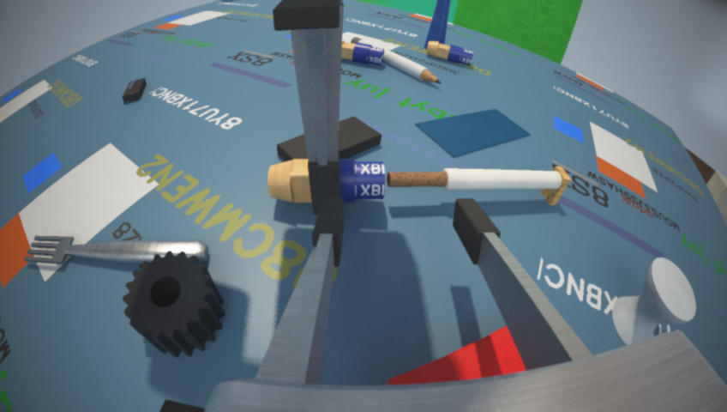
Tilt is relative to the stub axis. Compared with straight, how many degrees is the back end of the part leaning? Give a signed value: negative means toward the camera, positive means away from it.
+7°
